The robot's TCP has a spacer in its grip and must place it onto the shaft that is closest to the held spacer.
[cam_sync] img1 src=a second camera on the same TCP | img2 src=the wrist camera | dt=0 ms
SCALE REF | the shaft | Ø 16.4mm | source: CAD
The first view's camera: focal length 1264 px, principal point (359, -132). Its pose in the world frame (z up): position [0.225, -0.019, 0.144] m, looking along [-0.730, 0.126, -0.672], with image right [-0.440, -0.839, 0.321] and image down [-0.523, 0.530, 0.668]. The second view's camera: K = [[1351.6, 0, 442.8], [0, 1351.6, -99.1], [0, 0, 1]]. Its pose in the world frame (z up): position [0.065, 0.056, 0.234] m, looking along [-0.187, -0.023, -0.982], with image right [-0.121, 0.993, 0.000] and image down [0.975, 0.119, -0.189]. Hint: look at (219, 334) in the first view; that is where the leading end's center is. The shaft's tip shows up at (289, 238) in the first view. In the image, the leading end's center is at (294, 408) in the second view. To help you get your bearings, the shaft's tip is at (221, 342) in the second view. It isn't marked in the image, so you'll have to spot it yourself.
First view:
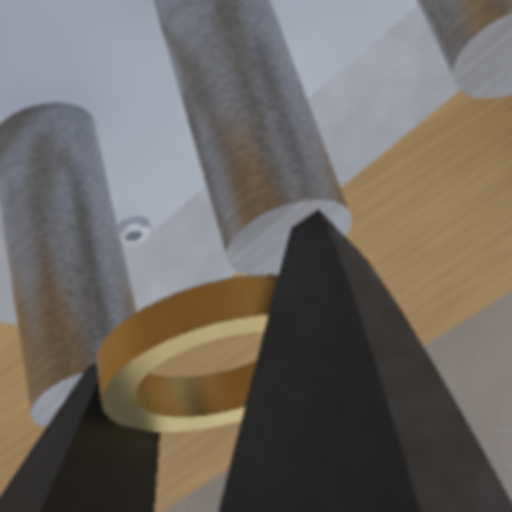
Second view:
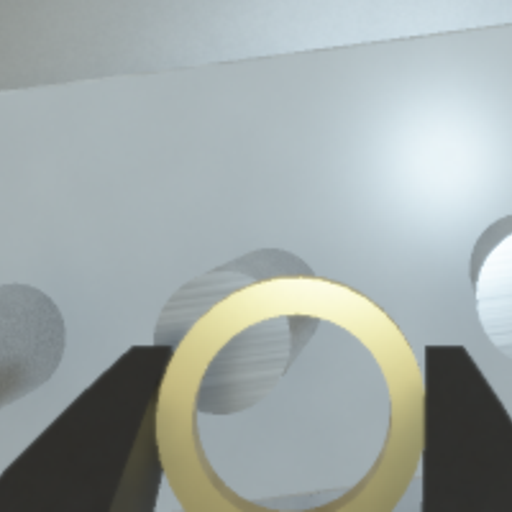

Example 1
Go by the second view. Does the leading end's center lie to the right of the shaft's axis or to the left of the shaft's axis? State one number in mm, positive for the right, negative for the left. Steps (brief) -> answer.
Leading end at (294, 408), shaft at (221, 342)
Gap along the axis ≈ 9.0 mm
Pushed straight on, it lands at (302, 394)
Its miss has a component of 81.8 px to the right
Scale that way ≈ 8.42 px/mm
Offset = 81.8 / 8.42 = 9.7 mm
=> 9.7
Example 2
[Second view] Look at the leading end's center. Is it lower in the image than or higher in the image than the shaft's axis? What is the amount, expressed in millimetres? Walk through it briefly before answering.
Leading end at (294, 408), shaft at (221, 342)
Gap along the axis ≈ 9.0 mm
Pushed straight on, it lands at (302, 394)
Its miss has a component of 52.6 px toward the bottom of the picture
Scale that way ≈ 8.82 px/mm
Offset = 52.6 / 8.82 = 6.0 mm
=> Lower, 6.0 mm
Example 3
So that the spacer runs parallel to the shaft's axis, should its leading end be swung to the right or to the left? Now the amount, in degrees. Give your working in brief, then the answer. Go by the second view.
Leading end at (294, 408)
10 mm back along its center line: (290, 426)
If it were straight, that would be at (283, 425)
The difference has a component of 7.2 px to the right
At about 9.57 px/mm, that's 7.2 / 9.57 = 0.8 mm
Its back end leans asin(0.8 / 10) = 5° that way, so its leading end points to the left
=> Right, 5 degrees
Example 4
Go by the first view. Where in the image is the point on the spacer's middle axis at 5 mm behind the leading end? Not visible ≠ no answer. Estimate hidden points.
(227, 375)
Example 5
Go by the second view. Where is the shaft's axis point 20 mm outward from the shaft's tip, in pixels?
(191, 367)
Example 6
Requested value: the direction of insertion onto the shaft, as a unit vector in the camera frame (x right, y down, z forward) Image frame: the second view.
[0.00, 0.19, 0.98]
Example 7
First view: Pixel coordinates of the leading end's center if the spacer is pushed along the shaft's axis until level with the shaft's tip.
(202, 268)
